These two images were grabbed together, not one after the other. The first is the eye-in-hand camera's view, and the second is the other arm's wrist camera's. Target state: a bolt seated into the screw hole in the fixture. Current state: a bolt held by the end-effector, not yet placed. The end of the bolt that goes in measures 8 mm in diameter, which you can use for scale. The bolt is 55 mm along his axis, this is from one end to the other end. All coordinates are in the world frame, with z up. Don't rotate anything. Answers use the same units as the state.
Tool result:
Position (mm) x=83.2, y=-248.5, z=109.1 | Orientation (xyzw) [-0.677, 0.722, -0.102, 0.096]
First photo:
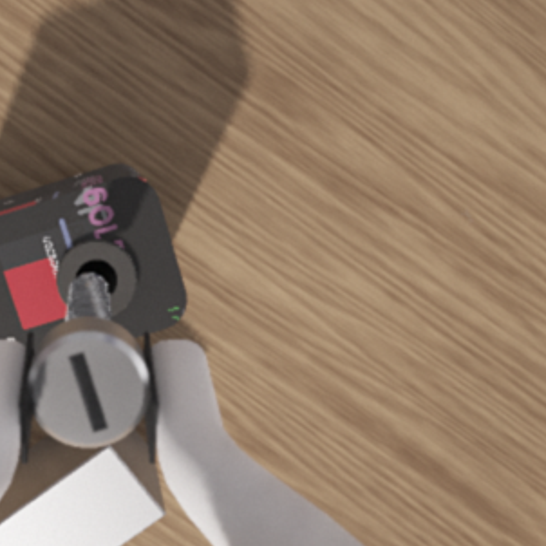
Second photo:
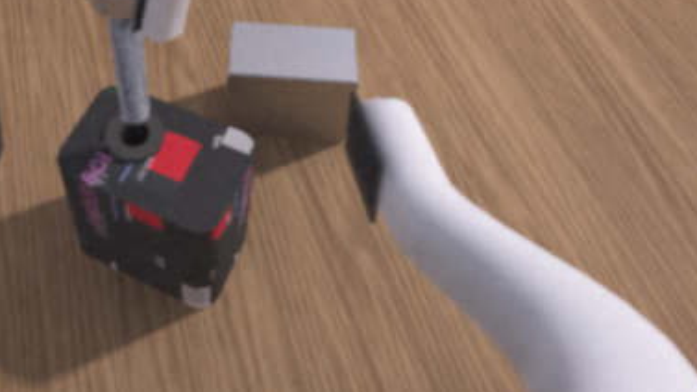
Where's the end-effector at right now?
x=83.2, y=-248.5, z=109.1
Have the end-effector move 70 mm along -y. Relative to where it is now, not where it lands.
x=0.0, y=-70.0, z=0.0
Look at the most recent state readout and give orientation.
[-0.677, 0.722, -0.102, 0.096]
